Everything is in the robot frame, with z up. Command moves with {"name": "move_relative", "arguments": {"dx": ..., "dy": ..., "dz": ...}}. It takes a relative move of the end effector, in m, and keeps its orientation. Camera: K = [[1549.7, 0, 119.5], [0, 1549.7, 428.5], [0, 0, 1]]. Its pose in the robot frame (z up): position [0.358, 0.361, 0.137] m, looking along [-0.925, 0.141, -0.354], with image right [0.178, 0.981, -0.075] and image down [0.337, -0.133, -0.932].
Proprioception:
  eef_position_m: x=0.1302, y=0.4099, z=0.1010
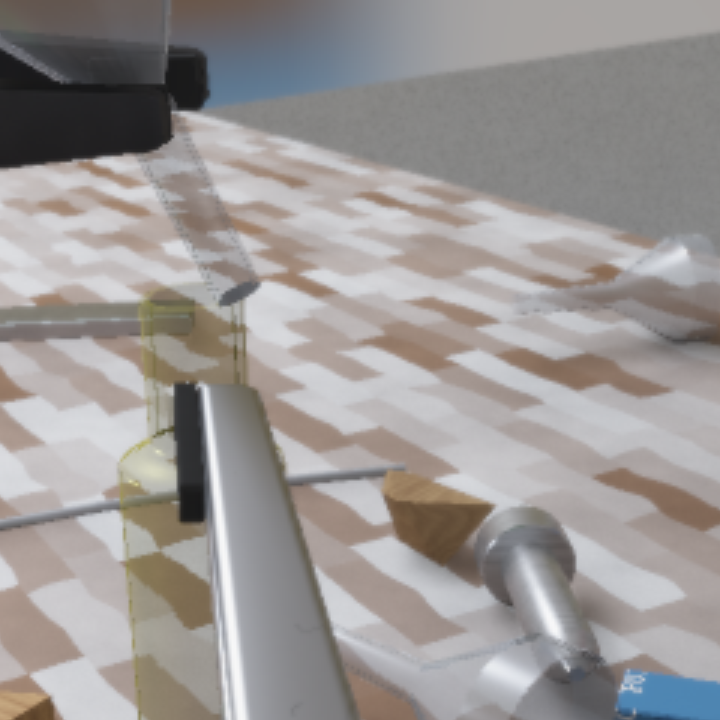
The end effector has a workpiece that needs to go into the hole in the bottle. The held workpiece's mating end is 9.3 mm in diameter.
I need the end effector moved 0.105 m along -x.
{"name": "move_relative", "arguments": {"dx": -0.1050, "dy": 0.0000, "dz": 0.0000}}
